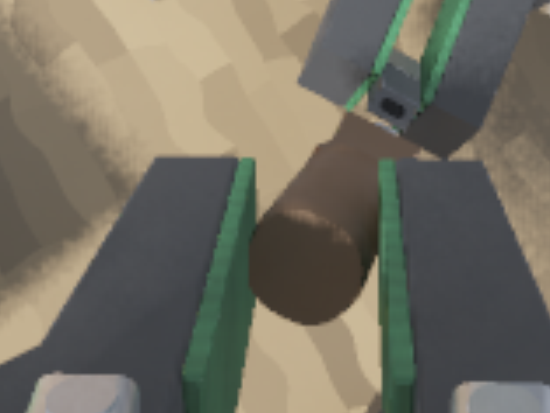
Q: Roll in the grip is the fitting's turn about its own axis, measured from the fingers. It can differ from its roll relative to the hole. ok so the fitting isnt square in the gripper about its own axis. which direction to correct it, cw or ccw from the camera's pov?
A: ccw
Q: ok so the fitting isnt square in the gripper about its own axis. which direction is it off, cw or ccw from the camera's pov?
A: cw
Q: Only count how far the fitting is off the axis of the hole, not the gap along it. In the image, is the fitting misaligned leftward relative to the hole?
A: Yes
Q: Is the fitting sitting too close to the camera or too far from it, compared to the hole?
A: Too far
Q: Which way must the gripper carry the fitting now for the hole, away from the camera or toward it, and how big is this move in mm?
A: Toward the camera, 1.5 mm.
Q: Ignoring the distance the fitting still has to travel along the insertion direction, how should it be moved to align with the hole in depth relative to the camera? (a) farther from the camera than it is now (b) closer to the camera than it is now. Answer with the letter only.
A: b
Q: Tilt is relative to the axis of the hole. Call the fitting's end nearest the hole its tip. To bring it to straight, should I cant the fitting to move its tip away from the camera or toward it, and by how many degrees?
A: Tip toward the camera, 4°
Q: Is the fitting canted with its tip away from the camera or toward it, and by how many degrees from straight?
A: Tip away from the camera, 4°
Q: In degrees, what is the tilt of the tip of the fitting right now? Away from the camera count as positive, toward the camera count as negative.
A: +4°
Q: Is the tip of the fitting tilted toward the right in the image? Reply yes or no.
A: yes
